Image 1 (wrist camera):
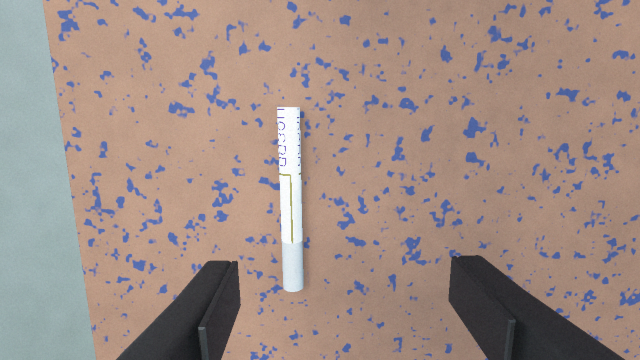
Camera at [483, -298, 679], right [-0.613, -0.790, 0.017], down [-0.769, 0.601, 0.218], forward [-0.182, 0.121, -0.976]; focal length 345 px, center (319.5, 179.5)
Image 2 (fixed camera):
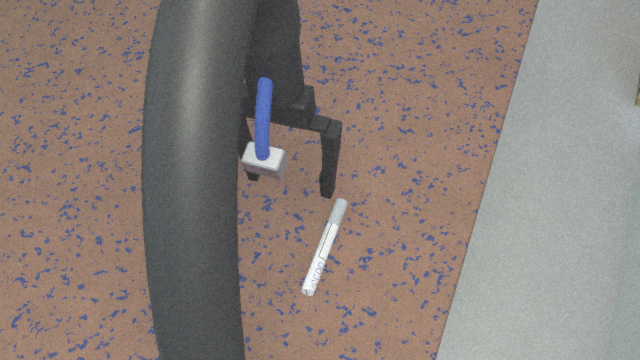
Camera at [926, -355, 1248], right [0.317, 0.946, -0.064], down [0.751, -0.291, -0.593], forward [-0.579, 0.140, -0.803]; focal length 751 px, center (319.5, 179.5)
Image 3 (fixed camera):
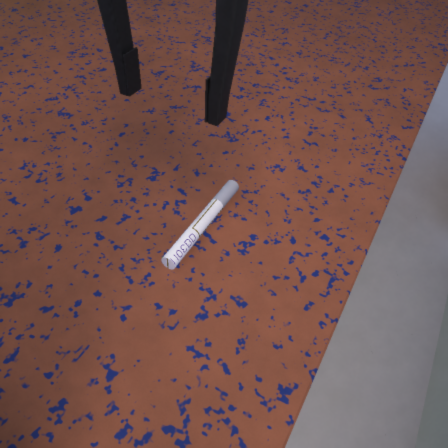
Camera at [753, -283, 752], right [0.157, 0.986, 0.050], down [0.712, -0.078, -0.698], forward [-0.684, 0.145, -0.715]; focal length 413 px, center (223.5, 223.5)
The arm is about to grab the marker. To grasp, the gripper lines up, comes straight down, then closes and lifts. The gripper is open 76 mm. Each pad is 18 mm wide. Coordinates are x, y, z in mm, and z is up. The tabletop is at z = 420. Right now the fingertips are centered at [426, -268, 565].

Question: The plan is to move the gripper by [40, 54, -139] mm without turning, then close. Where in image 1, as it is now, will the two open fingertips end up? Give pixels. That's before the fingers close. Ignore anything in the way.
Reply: [189, 191] and [290, 189]

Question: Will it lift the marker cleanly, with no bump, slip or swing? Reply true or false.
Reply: false
